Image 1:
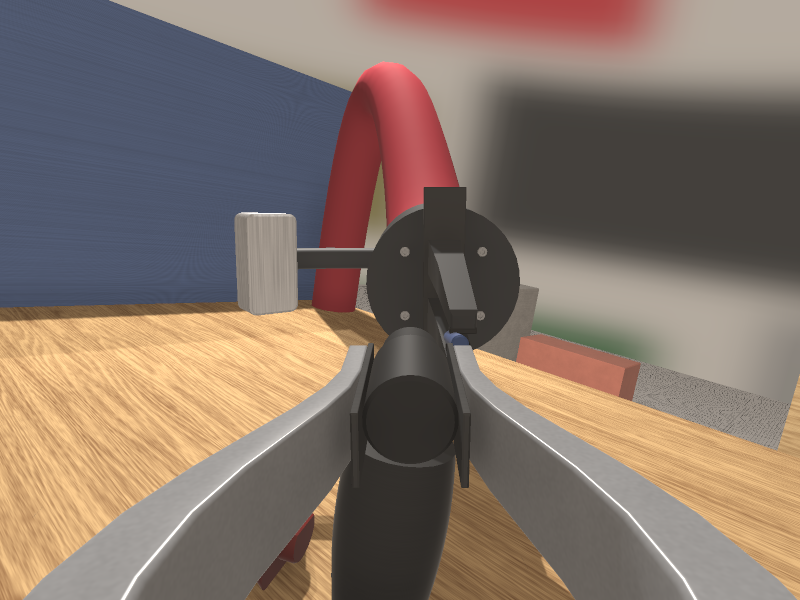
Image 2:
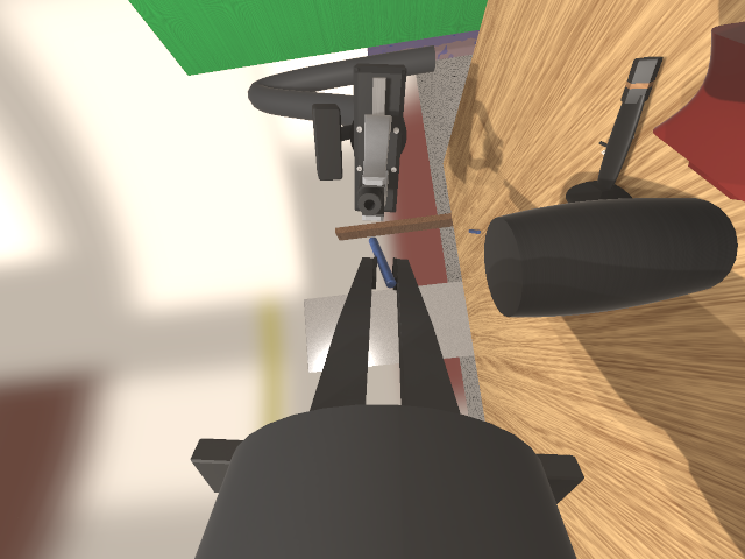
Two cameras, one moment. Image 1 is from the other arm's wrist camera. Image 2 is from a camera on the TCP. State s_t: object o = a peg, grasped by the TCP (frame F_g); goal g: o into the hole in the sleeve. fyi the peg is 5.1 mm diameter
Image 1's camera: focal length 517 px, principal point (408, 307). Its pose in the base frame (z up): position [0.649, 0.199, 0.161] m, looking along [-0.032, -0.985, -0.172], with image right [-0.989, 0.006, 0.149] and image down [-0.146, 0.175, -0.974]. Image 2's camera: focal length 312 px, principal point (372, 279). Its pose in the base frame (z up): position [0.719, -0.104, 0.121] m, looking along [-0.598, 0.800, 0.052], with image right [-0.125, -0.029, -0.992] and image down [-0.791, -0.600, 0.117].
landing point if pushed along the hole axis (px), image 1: (466, 365)

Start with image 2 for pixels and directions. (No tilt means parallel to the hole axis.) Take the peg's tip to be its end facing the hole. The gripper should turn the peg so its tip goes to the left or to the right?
So the tip goes to the right.
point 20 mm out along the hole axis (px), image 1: (410, 331)

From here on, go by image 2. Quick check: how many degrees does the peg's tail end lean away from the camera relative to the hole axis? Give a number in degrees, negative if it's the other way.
0

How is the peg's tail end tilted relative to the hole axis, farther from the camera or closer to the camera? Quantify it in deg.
0 degrees
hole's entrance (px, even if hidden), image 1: (410, 354)
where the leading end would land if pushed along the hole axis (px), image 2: (373, 226)
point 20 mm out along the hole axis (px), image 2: (368, 220)

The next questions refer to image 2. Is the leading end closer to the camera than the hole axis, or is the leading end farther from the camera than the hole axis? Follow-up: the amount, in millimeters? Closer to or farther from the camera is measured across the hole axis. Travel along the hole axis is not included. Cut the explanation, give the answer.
farther, 14.0 mm
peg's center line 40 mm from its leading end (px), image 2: (390, 281)
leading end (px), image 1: (460, 344)

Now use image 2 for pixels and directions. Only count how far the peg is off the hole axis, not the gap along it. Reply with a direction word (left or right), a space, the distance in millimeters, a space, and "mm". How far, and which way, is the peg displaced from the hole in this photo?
right 3.5 mm

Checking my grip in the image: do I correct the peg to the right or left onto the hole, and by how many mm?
Left, 3.5 mm
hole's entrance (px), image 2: (369, 204)
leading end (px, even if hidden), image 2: (372, 240)
